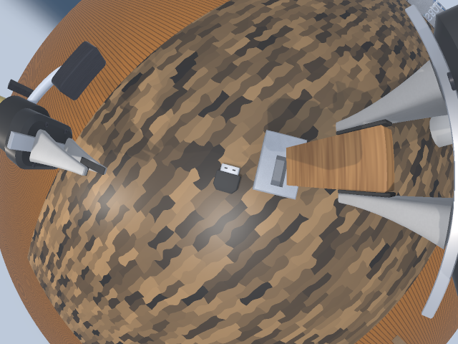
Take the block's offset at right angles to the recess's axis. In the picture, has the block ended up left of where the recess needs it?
No
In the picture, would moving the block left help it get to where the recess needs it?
Yes
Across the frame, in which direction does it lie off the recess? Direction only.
right
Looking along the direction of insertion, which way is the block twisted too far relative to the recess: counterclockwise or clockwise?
counterclockwise
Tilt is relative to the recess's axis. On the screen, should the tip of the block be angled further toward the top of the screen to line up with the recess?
No
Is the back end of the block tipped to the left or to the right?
right
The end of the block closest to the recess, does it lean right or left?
It leans left.
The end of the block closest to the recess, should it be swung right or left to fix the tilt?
It should be swung right.
